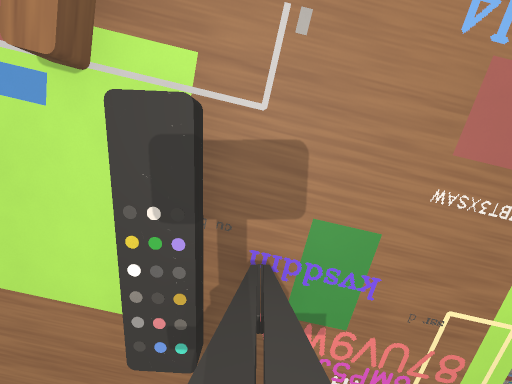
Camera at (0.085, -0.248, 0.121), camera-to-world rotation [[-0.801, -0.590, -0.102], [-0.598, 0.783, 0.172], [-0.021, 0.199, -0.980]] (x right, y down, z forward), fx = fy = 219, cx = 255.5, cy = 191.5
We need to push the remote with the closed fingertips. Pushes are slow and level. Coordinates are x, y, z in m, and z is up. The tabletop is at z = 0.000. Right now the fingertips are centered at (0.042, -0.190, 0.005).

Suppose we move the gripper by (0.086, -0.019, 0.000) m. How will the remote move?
It slides, and turns counterclockwise by about 20° (seen from above).

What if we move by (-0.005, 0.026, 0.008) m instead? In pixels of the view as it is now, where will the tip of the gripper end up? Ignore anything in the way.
(239, 318)

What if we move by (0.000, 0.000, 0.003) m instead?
(259, 275)
